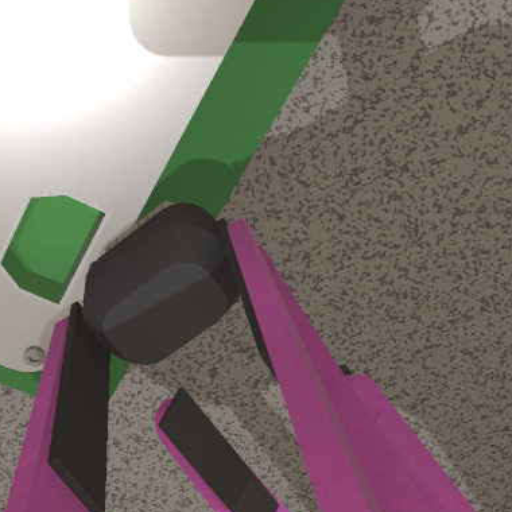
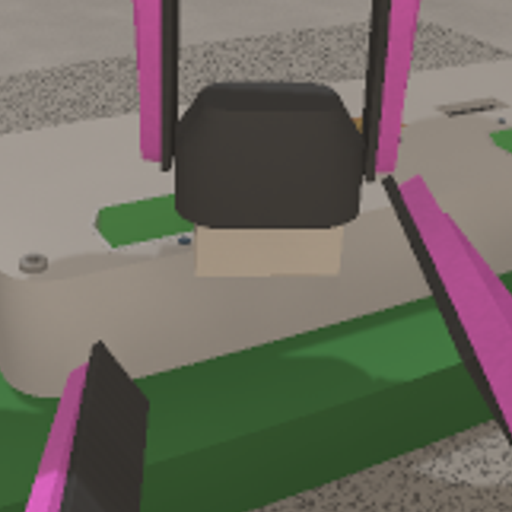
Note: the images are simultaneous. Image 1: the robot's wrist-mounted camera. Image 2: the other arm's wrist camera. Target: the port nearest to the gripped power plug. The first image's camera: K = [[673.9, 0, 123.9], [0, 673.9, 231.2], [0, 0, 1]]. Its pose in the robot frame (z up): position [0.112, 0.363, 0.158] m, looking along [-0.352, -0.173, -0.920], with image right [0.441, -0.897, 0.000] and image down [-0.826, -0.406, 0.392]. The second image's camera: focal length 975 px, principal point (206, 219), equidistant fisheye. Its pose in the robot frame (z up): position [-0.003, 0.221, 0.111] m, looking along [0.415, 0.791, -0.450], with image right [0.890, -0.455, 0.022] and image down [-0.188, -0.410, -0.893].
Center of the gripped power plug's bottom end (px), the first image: (156, 248)
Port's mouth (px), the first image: (48, 245)
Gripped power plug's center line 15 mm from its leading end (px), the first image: (160, 283)
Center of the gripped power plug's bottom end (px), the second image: (262, 255)
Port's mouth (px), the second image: (158, 216)
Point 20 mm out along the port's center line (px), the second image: (158, 103)
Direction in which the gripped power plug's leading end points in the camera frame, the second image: [-0.02, 0.89, 0.45]
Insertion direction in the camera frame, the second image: [-0.02, 0.89, 0.45]
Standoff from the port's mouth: 0.2 mm
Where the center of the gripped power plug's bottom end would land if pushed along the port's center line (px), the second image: (262, 256)
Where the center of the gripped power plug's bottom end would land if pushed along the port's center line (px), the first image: (156, 247)
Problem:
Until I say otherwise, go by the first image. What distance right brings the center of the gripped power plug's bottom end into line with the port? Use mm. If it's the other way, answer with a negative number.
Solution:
-21.0
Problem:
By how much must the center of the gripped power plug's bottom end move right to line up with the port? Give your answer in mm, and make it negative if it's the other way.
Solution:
-21.0
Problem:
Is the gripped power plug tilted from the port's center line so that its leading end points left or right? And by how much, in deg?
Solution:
0.0°
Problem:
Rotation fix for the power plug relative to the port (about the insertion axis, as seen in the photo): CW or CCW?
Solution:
CCW
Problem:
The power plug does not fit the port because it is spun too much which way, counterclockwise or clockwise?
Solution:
clockwise
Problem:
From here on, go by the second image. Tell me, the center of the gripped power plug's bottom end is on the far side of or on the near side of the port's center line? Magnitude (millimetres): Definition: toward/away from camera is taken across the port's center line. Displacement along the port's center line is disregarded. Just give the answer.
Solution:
12.7 mm to the near side
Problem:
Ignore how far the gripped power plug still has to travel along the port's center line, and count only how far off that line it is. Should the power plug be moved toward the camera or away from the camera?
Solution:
away from the camera
